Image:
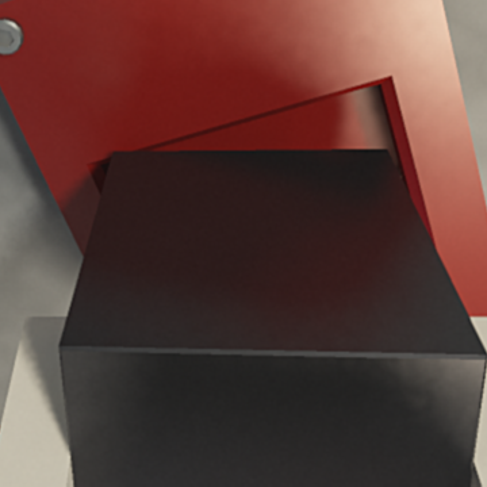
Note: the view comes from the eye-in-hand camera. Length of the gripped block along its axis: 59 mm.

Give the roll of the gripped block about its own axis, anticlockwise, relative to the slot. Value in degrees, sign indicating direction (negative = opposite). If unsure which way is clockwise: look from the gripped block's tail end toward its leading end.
-17
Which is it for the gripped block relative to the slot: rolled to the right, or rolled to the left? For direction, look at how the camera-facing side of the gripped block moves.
Right
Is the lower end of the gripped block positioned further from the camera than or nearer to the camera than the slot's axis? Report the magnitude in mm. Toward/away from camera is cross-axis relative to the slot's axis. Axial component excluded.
1.3 mm further
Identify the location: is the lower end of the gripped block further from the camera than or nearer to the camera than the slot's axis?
Further
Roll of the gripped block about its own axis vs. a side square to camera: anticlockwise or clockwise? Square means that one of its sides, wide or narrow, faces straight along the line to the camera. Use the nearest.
Clockwise
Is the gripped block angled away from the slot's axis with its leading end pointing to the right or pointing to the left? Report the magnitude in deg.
0 degrees
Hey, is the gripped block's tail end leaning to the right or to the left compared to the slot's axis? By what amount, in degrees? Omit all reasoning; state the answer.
0 degrees
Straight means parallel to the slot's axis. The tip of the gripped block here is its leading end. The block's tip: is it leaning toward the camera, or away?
away
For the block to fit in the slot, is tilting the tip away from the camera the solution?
No
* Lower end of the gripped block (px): (247, 265)
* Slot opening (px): (276, 245)
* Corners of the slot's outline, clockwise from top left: (99, 169), (383, 88), (443, 316), (190, 371)
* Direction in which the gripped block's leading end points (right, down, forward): [0.11, -0.37, 0.92]
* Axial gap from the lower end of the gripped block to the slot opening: 3.9 mm
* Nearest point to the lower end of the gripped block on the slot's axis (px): (277, 257)
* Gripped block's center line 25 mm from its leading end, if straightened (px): (254, 356)
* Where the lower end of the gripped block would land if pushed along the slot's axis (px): (246, 253)
